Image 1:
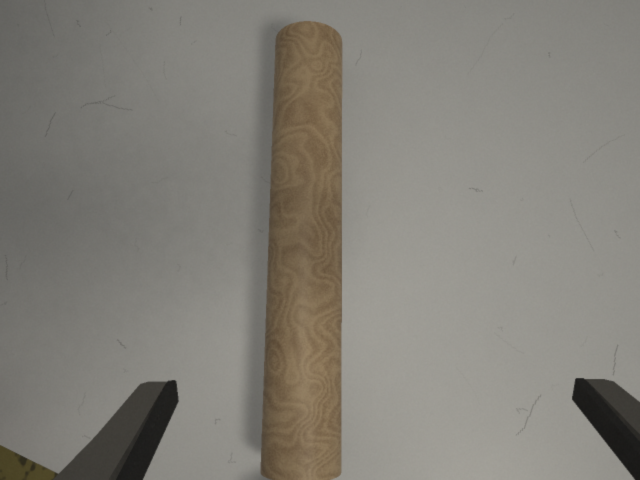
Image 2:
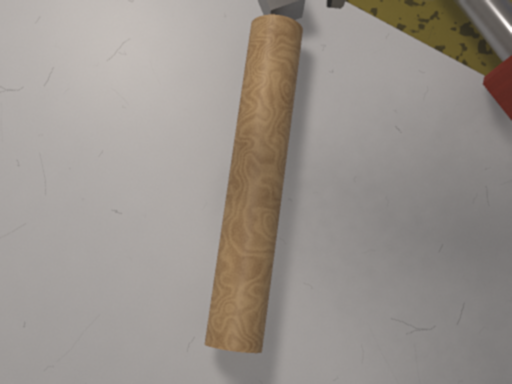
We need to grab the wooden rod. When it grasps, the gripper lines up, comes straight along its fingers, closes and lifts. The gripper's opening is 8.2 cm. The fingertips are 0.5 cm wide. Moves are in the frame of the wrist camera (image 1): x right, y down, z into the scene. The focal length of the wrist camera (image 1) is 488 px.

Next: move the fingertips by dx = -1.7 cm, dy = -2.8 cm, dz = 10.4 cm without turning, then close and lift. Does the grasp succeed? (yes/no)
no

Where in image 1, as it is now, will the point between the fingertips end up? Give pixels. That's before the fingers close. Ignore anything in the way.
(305, 246)

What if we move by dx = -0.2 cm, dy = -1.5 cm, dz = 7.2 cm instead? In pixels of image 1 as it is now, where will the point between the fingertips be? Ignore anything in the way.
(345, 284)

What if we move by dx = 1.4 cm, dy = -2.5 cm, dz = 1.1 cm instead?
(428, 267)

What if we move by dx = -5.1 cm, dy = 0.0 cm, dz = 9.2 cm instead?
(219, 318)

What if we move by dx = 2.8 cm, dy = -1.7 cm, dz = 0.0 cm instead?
(509, 309)

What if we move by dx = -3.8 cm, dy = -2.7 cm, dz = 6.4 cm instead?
(241, 252)

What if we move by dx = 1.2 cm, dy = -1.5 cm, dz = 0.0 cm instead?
(430, 317)

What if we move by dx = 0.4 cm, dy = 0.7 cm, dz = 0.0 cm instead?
(393, 423)
